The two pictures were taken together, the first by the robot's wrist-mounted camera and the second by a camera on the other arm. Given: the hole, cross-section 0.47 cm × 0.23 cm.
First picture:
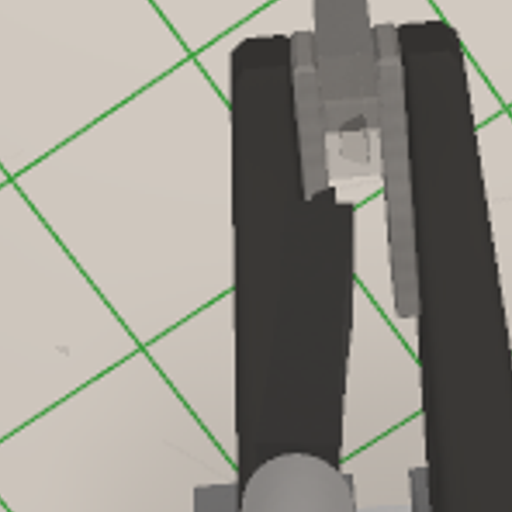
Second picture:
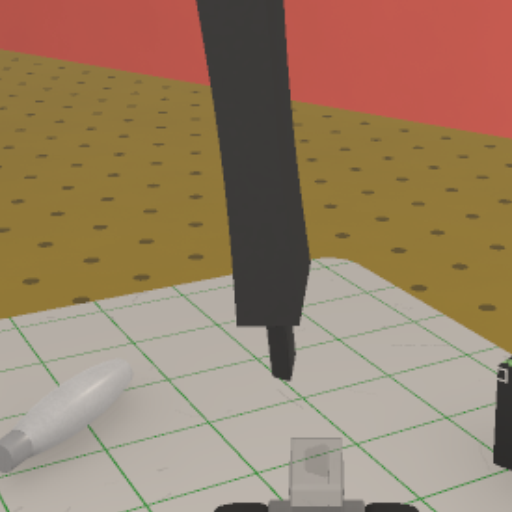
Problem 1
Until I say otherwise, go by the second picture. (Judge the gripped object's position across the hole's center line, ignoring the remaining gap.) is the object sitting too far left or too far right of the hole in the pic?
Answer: too far left
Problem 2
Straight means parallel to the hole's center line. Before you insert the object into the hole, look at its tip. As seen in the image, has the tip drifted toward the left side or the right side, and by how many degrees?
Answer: The right side, 5 degrees
